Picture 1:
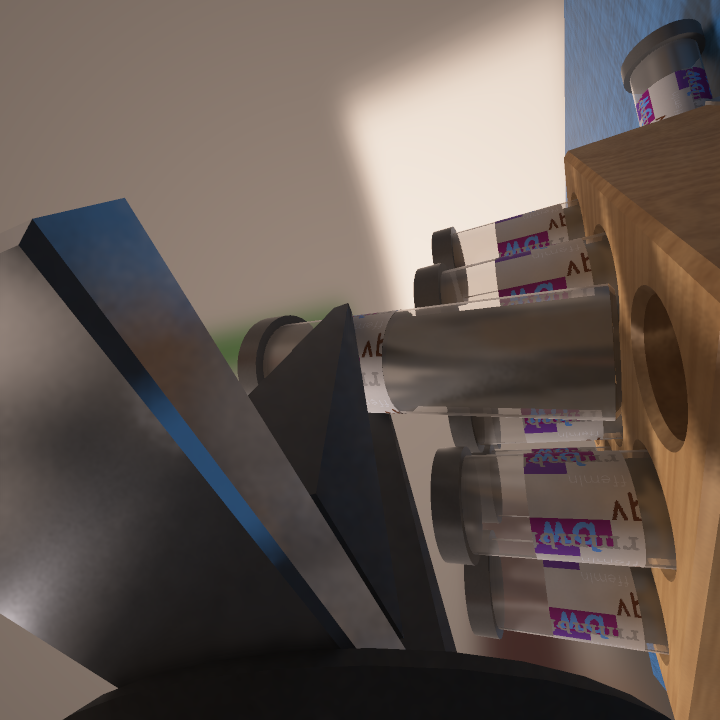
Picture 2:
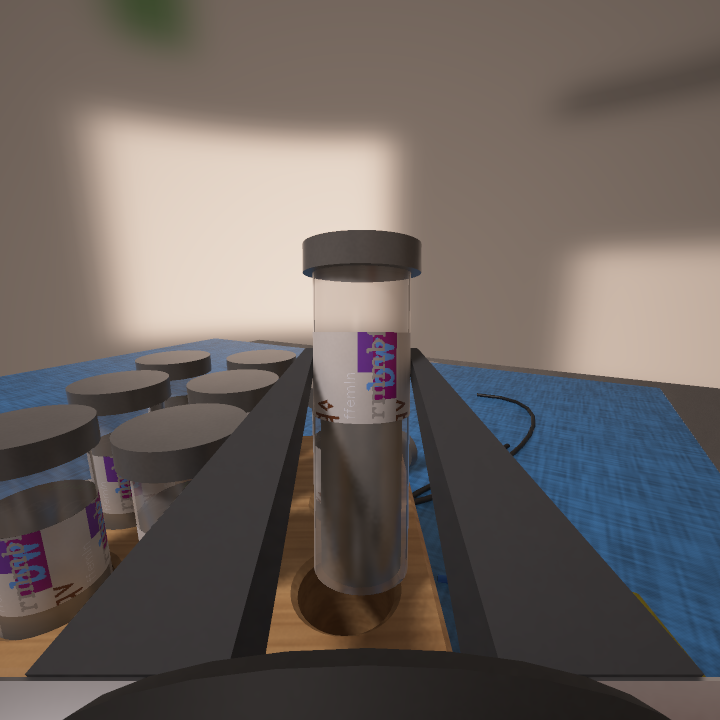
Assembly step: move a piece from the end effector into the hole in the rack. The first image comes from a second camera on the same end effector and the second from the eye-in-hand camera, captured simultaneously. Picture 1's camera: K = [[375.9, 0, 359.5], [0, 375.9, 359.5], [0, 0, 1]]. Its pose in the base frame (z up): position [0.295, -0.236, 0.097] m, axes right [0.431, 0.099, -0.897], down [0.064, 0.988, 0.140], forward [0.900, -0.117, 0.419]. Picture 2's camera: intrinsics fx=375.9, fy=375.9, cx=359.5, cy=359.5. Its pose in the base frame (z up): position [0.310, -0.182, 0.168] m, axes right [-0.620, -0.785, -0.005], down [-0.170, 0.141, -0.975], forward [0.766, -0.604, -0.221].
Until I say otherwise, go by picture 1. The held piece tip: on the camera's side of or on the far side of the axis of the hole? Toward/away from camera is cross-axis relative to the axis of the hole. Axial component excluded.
Camera's side

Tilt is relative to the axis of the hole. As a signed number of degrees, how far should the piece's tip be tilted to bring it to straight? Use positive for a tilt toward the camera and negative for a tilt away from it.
-7°

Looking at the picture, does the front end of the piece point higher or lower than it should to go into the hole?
lower

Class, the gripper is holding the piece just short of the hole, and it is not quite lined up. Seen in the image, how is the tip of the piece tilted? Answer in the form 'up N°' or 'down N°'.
down 6°
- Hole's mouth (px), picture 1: (654, 367)
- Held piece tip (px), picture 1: (616, 351)
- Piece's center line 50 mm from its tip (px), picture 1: (396, 361)
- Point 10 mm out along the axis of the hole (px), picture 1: (596, 373)
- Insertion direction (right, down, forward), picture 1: [0.90, -0.14, -0.42]
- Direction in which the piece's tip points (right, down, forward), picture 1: [0.85, -0.04, -0.53]
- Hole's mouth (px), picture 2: (346, 585)
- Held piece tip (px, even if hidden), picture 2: (360, 566)
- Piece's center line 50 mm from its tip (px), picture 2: (361, 402)
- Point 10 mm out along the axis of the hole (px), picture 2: (345, 556)
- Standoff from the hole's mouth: 6 mm
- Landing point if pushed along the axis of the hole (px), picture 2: (361, 583)
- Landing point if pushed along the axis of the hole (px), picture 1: (653, 347)

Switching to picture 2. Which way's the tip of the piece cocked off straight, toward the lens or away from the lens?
Toward
